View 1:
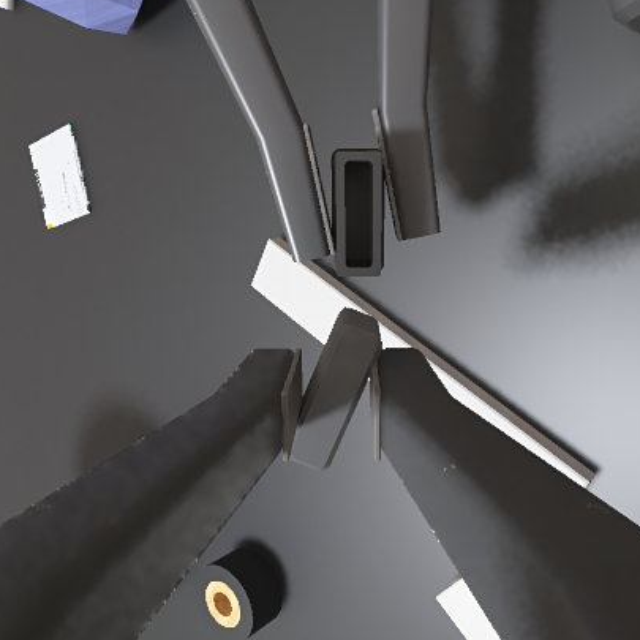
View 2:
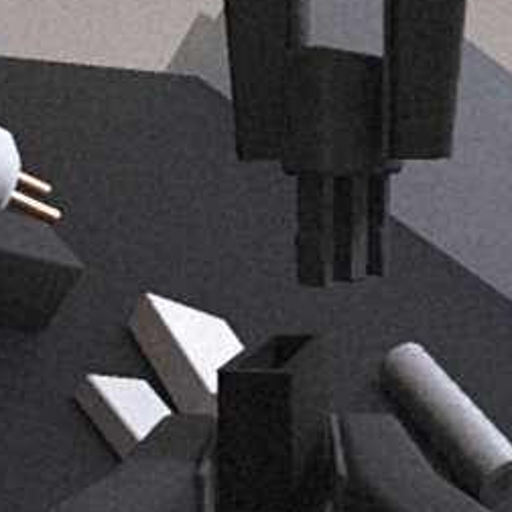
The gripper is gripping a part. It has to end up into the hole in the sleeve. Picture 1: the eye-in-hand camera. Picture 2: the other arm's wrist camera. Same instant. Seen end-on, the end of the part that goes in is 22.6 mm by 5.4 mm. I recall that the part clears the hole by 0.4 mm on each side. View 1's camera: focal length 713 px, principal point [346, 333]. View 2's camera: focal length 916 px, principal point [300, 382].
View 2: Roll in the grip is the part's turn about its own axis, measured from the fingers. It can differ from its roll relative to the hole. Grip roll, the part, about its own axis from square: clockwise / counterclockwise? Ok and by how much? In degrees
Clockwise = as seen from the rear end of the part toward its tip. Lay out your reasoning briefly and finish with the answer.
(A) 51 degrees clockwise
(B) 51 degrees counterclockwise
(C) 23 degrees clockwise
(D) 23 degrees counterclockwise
Across its tip, its midline runs from [331, 279] to [359, 281]
Square in the fingers, that would run from [329, 279] to [361, 280]
So it's rolled about 23° clockwise
So: C
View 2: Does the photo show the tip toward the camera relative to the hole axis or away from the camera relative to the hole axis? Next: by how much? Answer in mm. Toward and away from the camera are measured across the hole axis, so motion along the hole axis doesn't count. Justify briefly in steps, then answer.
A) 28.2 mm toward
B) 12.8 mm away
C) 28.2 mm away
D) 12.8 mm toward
Tip at [345, 280], hole at [277, 350]
Gap along the axis ≈ 6.1 mm
Pushed straight in, it lands at [345, 316]
Its miss has a component of 33.3 px away from the camera
Scale that way ≈ 1.18 px/mm
Offset = 33.3 / 1.18 = 28.2 mm
So: C
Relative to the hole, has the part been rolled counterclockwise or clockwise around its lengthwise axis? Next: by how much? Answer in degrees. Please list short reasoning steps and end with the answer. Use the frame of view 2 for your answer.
Across its tip, its midline runs from [331, 279] to [359, 281]
Matched to the hole, that would run from [329, 279] to [361, 280]
So it's rolled about 23° clockwise
So: clockwise, 23 degrees
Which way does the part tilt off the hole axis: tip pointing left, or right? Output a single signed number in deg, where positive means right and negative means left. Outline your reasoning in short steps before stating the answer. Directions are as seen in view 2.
Tip at [345, 280]
30 mm back along its center line: [345, 90]
If it were straight, that would be at [345, 90]
The difference has a component of 0.0 px left
At about 6.35 px/mm, that's 0.0 / 6.35 = 0.0 mm
Its rear end leans asin(0.0 / 30) = 0° that way
So: 0
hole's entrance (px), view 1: [358, 215]
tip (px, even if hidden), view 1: [337, 352]
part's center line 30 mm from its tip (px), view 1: [334, 391]
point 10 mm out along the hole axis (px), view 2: [276, 277]
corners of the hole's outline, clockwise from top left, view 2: [233, 367], [275, 334], [314, 335], [280, 369]
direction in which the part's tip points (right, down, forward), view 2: [0.01, 0.97, 0.23]
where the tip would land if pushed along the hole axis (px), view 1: [338, 346]
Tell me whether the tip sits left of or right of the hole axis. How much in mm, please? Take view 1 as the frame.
left, 4.6 mm
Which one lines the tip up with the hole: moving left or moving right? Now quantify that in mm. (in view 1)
right, 4.6 mm
